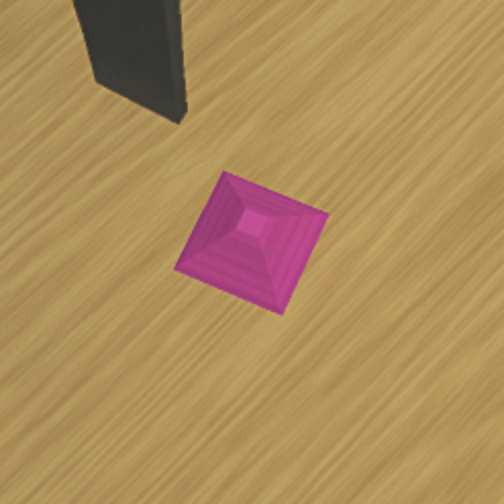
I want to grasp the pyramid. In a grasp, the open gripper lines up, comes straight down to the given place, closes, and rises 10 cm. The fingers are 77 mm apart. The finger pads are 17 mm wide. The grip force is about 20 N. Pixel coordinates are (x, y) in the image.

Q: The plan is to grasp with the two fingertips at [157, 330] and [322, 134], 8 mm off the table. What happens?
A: It slips out of the fingers as they lift.
